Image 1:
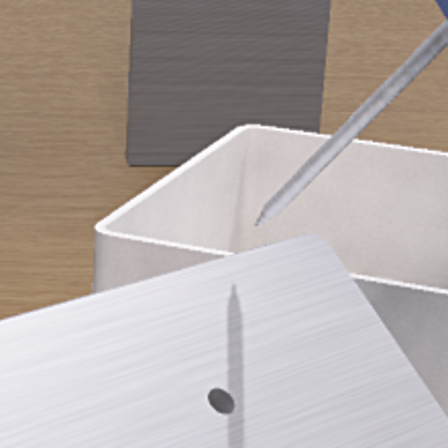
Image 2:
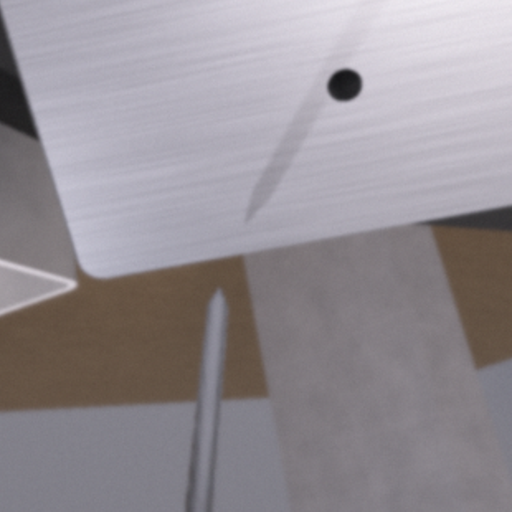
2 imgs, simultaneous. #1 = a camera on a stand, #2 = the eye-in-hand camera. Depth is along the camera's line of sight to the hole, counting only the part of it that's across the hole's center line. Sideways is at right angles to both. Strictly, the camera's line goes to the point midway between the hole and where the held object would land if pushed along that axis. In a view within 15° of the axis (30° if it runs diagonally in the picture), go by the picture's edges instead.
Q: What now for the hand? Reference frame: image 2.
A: Tilt the gripped pin's rear end 6.7 degrees right, pivoting on its leading end. Move the gripped pin 28 mm right and 26 mm to the near side. Then slide it straight in.
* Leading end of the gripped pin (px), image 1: (255, 225)
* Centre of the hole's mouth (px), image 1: (221, 401)
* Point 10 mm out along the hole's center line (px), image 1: (248, 371)
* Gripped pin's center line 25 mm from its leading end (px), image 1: (337, 143)
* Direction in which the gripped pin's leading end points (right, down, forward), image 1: [-0.55, 0.51, 0.66]
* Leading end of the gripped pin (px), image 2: (219, 289)
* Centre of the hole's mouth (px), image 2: (344, 85)
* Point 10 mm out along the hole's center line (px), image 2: (359, 110)
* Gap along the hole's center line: 7 mm
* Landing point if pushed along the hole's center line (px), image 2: (216, 264)
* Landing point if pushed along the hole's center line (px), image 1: (236, 247)
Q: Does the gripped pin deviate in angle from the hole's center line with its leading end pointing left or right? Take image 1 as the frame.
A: Left
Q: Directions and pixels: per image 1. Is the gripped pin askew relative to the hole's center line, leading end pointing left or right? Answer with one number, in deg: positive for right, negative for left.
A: -3.7
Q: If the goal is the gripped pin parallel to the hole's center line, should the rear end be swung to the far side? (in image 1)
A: No
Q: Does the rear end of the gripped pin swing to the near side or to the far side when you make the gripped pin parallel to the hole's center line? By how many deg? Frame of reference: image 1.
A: 5.9 degrees to the near side
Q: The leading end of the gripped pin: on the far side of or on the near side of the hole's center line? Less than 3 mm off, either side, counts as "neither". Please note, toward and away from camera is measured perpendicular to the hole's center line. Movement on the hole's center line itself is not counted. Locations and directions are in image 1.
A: Far side
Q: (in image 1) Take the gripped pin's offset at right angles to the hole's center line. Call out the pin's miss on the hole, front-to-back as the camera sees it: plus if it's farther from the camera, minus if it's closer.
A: +35 mm
